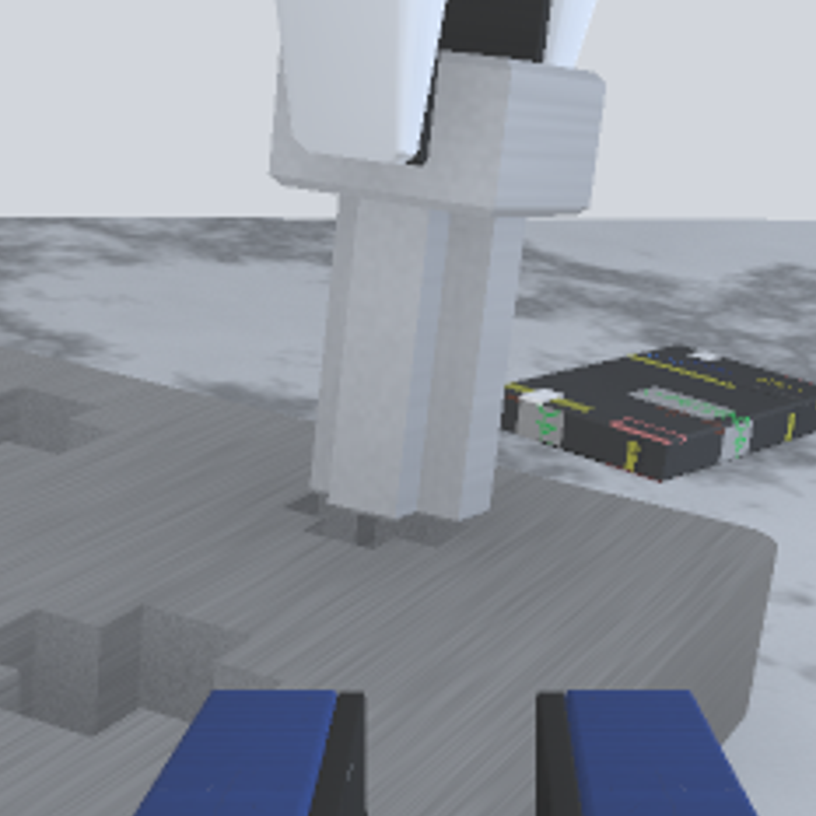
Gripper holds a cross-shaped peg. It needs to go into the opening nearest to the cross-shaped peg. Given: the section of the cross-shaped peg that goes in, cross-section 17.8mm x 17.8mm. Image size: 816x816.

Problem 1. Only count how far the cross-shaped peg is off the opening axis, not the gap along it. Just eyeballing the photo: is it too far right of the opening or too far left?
It's too far right.
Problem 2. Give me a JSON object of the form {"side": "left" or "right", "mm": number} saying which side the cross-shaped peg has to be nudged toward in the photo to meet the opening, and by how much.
{"side": "left", "mm": 2}
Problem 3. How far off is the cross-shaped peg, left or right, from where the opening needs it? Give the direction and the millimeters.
2 mm right
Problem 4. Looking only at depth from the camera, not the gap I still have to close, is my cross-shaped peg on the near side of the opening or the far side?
It's on the far side.
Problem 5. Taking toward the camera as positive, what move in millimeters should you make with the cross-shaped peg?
2 mm
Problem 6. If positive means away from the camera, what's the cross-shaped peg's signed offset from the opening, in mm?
+2 mm
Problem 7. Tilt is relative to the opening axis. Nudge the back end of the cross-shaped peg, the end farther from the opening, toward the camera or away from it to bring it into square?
Toward the camera
